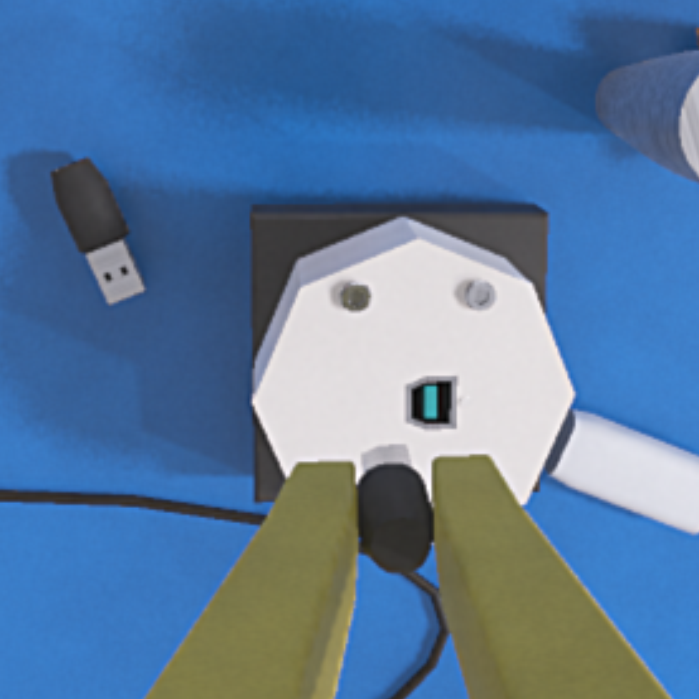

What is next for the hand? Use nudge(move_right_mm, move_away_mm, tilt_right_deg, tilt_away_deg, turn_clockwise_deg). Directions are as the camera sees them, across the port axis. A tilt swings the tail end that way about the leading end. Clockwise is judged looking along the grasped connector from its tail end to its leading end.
nudge(11.4, 4.2, 1, -1, 2)
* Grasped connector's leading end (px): [384, 468]
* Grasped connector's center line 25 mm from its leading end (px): [397, 531]
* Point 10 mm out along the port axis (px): [438, 418]
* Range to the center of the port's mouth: 23.7 cm
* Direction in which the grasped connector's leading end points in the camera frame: [-0.14, -0.20, 0.97]
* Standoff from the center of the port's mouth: 35.9 mm
